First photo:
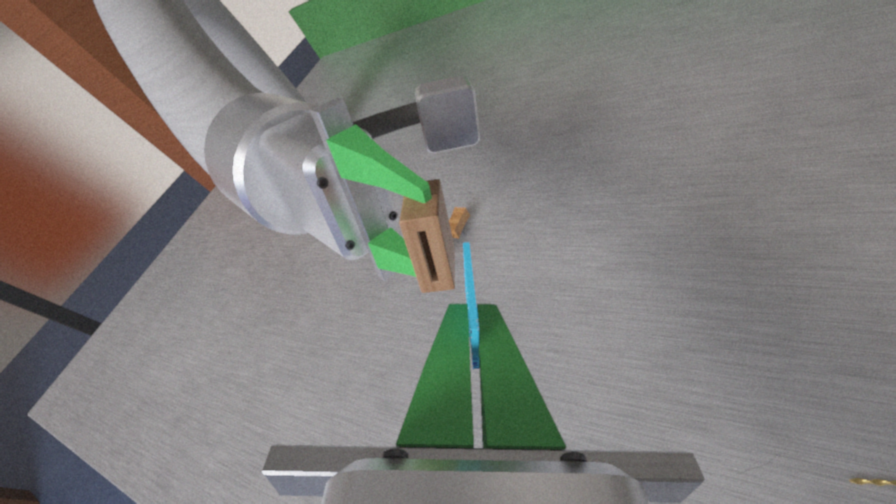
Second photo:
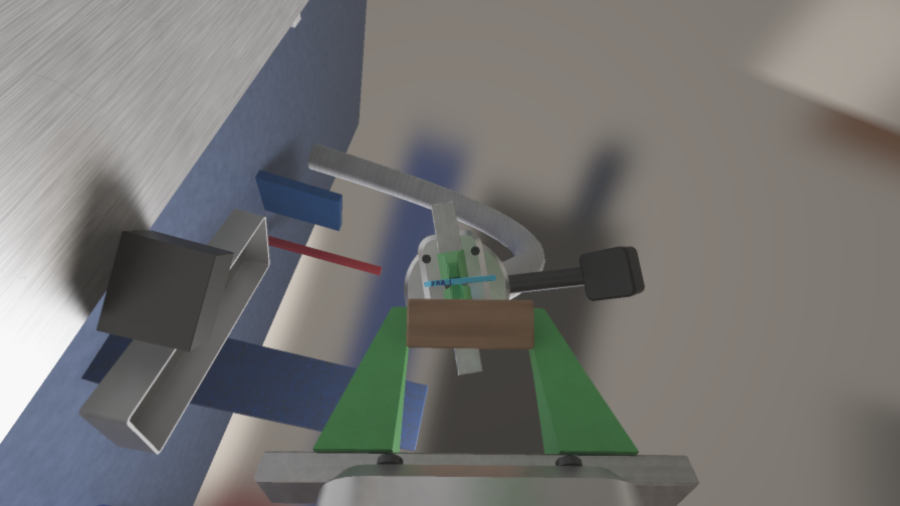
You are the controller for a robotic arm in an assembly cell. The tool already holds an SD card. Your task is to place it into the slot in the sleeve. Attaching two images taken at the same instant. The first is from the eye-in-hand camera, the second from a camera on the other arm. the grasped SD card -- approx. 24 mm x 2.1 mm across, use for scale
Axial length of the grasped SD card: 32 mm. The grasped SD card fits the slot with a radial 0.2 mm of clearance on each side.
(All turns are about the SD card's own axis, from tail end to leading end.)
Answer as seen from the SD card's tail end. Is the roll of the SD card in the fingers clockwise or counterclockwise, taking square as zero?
Counterclockwise
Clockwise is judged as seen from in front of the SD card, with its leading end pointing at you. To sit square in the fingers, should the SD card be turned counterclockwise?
Yes
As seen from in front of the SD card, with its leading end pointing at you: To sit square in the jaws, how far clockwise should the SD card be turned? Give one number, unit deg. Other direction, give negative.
-4
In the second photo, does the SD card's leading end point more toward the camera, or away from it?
Toward
